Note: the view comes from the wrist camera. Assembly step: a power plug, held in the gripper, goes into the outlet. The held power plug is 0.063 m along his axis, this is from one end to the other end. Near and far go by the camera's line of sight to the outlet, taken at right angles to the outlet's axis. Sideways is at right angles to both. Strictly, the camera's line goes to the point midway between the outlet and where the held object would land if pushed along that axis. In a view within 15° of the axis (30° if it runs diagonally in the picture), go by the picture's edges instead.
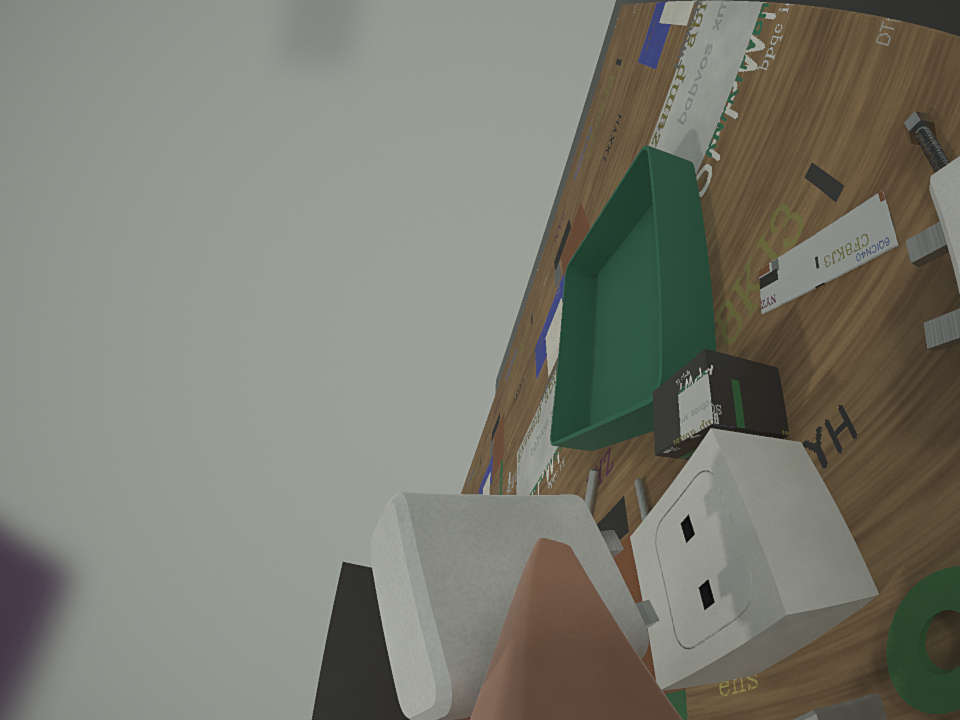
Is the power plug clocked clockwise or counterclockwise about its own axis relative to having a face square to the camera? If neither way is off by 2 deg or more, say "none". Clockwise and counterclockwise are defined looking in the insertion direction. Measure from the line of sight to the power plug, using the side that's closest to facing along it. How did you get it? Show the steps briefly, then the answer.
Across its tip, its midline runs from [610, 533] to [655, 623]
Square to the camera, that would run from [622, 526] to [641, 628]
So it's rolled about 20° counterclockwise
So: Counterclockwise
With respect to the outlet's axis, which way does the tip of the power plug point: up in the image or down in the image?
Up
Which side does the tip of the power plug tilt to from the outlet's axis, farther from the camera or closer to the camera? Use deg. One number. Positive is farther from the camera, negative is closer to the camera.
20
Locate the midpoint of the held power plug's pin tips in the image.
[632, 577]
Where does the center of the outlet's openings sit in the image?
[696, 560]
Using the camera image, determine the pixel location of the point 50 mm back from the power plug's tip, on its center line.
[457, 605]
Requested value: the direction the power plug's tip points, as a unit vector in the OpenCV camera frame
[0.87, 0.16, 0.46]
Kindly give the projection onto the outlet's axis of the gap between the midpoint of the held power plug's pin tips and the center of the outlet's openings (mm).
20.1 mm
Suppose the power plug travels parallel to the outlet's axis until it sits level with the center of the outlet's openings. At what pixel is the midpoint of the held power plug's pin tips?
[694, 577]
